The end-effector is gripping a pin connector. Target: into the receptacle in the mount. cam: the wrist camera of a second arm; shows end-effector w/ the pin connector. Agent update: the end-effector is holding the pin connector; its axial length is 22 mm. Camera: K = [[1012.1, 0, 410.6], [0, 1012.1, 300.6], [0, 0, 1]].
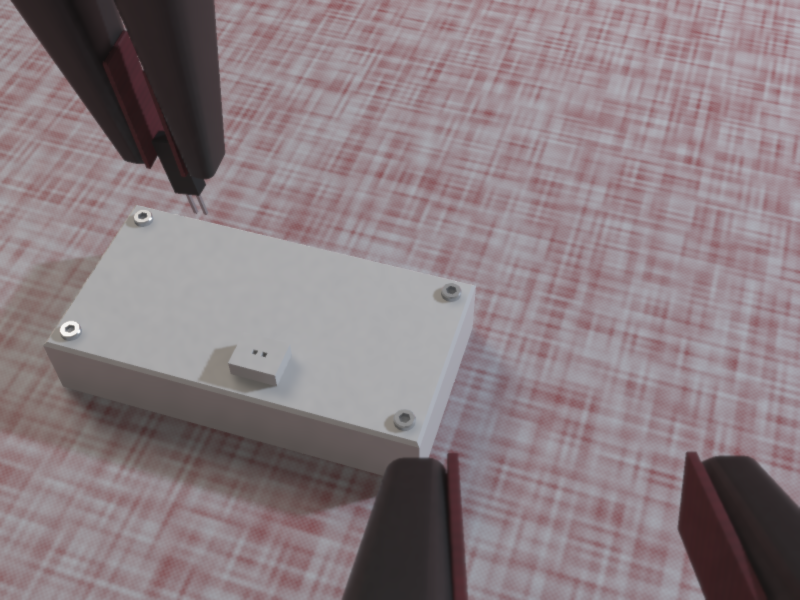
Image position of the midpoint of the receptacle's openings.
(259, 353)

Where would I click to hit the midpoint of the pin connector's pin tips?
(201, 213)

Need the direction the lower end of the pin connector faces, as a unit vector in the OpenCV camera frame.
[0.16, 0.65, 0.74]

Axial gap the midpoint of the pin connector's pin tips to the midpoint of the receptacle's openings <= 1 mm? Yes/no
no

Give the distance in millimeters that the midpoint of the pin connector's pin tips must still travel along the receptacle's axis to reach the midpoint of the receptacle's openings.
43.9 mm

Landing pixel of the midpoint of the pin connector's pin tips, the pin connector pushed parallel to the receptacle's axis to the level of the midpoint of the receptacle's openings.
(228, 330)

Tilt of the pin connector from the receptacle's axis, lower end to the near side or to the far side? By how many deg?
near side, 5°

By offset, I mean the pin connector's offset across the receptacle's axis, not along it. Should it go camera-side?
Yes.

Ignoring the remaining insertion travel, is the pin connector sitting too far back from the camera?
Yes.

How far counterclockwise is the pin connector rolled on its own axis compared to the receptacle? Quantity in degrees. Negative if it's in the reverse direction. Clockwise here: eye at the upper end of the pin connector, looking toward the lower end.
0

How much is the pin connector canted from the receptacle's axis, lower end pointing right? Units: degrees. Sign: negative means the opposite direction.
8
